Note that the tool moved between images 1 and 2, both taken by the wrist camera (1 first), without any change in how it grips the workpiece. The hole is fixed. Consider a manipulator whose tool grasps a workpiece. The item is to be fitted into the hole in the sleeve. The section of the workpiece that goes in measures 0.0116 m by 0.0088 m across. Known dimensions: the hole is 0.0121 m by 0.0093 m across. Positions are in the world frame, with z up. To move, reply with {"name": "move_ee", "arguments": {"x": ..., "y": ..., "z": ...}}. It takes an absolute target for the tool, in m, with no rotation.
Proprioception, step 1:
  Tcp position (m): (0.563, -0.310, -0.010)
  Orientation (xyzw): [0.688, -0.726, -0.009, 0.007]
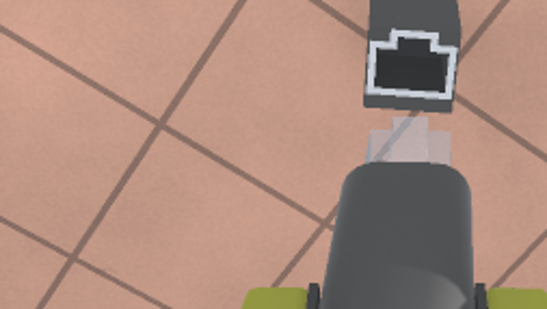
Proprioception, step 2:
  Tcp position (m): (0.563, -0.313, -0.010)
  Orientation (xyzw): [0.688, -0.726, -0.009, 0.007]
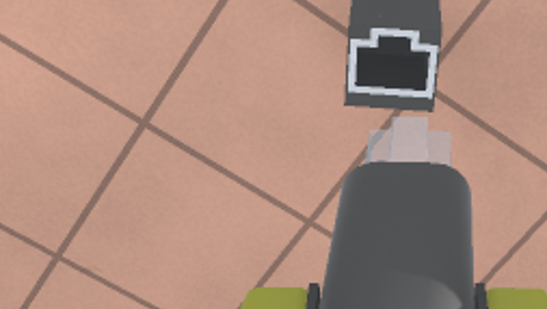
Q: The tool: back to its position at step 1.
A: {"name": "move_ee", "arguments": {"x": 0.563, "y": -0.310, "z": -0.010}}
